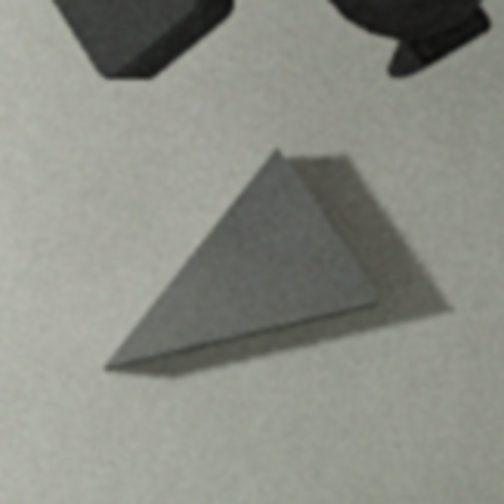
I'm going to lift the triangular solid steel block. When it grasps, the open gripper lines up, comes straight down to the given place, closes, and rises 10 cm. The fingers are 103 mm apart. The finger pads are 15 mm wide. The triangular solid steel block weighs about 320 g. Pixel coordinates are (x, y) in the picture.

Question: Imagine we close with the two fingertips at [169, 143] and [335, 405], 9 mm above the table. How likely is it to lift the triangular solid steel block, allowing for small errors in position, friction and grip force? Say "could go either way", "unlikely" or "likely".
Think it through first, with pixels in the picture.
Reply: Way in: clear.
The fingers overlap it by 7 mm from their tips.
Width at the pads: 44 mm
Once gripped, the pads press on it about 20° from head-on.
Weight: about 320 g
Center of mass: [253, 274], 0 mm horizontally from the middle of where it's gripped
The pads can hold that.
Answer: likely
